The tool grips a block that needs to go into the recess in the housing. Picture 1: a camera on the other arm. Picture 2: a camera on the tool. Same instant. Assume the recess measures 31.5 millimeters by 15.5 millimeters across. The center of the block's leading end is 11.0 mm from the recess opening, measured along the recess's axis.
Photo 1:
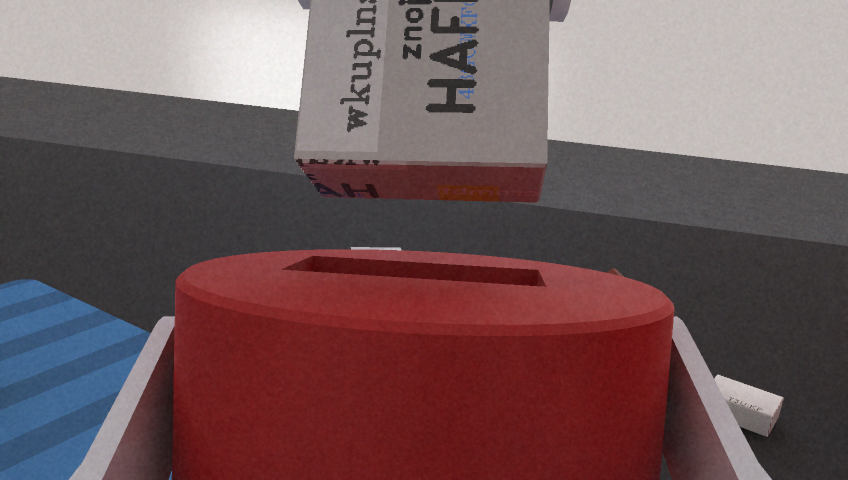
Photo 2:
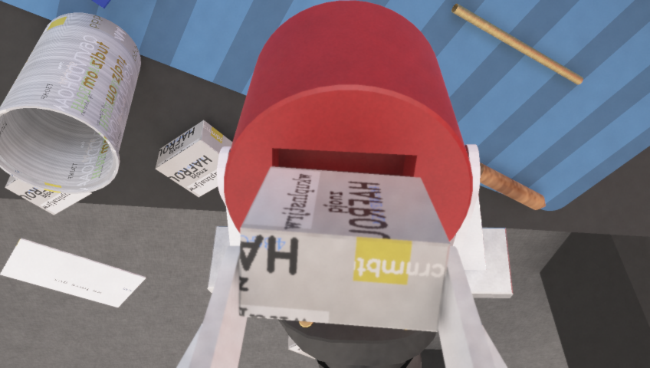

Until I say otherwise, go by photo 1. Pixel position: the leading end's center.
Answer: (423, 183)
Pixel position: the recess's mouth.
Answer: (418, 269)
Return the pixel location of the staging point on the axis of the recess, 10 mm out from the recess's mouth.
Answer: (422, 191)
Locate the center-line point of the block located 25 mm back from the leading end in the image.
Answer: (433, 10)
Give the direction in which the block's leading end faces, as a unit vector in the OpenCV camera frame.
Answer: [-0.06, 0.97, -0.24]
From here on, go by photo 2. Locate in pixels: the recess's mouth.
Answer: (342, 180)
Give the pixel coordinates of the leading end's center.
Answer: (342, 205)
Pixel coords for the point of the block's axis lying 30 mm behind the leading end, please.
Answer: (341, 268)
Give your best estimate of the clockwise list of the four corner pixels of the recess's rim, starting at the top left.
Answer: (271, 148), (417, 155), (407, 211), (272, 204)
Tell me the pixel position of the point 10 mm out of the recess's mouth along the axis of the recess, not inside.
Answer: (342, 208)
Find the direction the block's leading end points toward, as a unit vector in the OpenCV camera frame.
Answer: [0.04, -0.29, 0.95]
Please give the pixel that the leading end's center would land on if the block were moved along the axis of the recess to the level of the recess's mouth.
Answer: (342, 174)
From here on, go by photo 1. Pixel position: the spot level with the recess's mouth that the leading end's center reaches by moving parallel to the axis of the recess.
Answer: (419, 268)
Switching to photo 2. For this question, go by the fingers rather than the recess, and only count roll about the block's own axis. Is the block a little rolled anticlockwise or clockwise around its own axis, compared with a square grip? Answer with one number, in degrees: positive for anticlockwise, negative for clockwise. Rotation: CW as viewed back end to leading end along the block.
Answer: -4
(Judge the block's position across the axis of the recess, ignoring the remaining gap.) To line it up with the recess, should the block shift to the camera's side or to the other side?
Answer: the other side
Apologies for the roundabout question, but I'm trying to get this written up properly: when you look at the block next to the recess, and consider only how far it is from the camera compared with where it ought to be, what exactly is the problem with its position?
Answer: It's too close to the camera
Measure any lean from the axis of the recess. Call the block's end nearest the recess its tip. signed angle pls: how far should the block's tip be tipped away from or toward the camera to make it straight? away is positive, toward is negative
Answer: -19°
